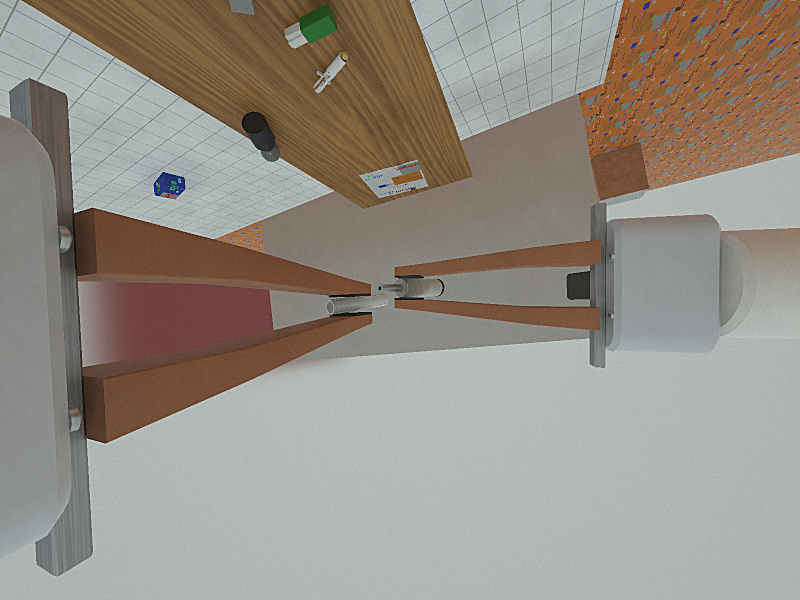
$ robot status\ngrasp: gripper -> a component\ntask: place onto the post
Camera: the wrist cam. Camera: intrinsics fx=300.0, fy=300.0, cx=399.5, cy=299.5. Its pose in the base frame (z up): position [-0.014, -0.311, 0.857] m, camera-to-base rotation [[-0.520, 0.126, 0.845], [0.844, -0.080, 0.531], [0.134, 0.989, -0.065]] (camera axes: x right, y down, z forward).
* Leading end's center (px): (384, 298)
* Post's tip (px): (379, 288)
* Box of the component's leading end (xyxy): [380, 292, 389, 305]
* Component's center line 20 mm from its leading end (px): (360, 302)
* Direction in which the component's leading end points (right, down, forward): [0.70, -0.12, 0.70]
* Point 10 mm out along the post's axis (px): (368, 288)
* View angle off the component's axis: 48 deg
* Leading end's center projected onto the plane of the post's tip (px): (386, 298)
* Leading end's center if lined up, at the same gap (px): (377, 288)
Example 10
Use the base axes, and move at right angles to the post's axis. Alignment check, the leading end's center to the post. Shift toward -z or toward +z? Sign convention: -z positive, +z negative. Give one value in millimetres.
8
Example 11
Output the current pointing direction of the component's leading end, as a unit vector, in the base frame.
[0.21, 0.97, -0.07]
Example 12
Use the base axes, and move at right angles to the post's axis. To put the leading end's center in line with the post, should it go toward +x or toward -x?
+x
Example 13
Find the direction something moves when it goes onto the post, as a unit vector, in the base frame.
[0.25, 0.97, 0.01]
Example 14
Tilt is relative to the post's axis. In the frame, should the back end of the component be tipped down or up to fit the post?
up
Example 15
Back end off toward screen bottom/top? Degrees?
Toward screen bottom, 5°
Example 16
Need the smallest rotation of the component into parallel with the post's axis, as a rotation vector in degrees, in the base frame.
[4, -1, -2]
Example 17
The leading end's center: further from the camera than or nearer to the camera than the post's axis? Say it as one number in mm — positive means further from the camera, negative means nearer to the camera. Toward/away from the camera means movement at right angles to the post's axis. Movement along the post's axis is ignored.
-6
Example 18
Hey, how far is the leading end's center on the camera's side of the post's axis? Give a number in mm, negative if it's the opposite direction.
6
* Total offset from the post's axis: 9 mm
